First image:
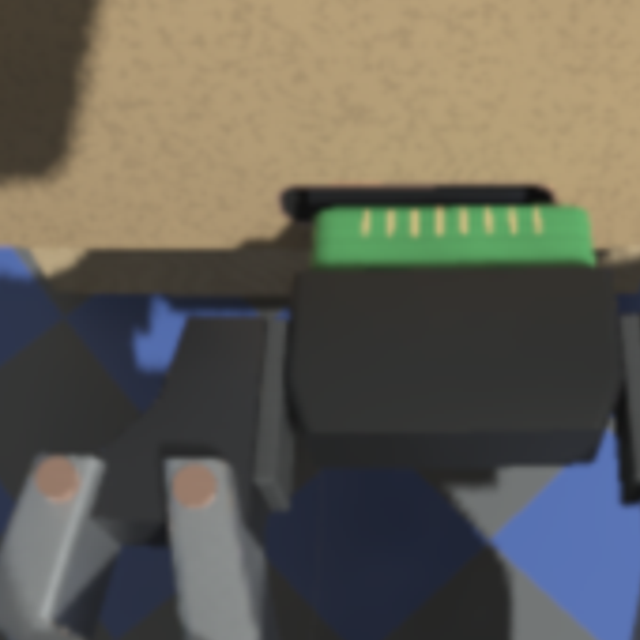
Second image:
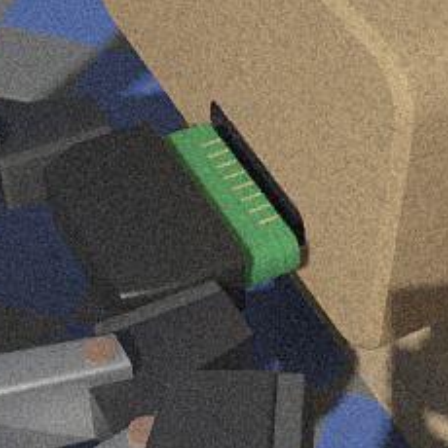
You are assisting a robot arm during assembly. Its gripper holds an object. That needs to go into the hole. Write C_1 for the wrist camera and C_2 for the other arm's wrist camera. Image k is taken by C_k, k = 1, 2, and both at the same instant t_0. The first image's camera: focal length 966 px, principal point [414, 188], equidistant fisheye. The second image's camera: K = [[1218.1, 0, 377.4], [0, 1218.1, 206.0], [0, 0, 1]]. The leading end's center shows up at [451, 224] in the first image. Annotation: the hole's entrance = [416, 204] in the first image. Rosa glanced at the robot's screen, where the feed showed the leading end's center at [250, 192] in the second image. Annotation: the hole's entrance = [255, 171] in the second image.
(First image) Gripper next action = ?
Move the object 4.4 mm left. Then slide it straight in.
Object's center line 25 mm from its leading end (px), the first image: [454, 413]
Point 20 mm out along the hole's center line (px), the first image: [414, 347]
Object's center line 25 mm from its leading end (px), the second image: [110, 243]
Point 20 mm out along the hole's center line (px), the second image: [146, 208]
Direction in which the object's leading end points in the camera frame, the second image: [0.84, -0.33, 0.42]
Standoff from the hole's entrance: 3.2 mm
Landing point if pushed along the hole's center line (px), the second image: [267, 186]
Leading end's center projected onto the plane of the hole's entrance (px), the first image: [451, 202]
